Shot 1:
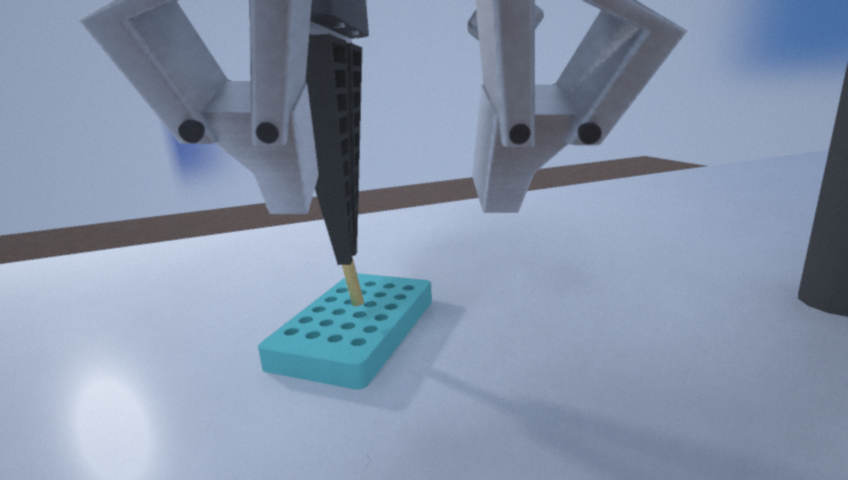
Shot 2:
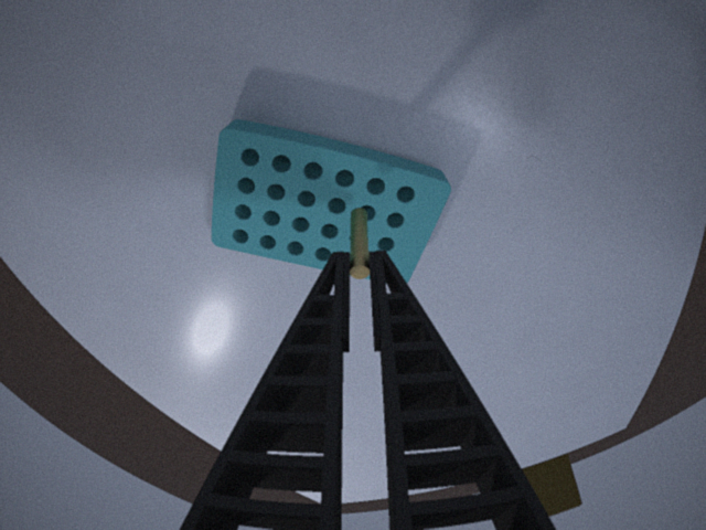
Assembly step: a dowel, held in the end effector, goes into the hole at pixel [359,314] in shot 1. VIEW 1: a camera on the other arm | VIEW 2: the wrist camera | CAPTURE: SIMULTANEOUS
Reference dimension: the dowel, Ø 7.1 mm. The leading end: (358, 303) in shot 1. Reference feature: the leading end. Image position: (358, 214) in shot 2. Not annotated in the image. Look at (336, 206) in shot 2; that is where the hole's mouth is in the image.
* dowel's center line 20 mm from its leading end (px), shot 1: (349, 271)
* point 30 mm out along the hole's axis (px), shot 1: (354, 268)
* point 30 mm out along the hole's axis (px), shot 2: (334, 242)
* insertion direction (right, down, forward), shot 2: [0.00, -0.61, 0.79]
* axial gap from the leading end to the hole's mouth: 12.0 mm
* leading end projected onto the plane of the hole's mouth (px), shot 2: (358, 201)
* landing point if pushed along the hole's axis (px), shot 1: (360, 322)
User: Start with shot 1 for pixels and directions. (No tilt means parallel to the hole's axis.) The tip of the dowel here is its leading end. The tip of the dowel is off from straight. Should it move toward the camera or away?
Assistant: away
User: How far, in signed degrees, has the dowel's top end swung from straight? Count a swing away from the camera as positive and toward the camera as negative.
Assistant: +2°
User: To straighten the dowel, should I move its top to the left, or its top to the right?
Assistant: Top to the right
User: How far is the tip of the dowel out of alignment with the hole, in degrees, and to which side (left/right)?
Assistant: 7 degrees, right
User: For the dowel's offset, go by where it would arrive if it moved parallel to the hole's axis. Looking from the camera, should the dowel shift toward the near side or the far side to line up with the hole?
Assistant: Far side
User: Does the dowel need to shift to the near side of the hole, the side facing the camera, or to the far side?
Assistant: far
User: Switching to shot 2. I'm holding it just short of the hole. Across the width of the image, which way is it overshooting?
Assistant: To the right.
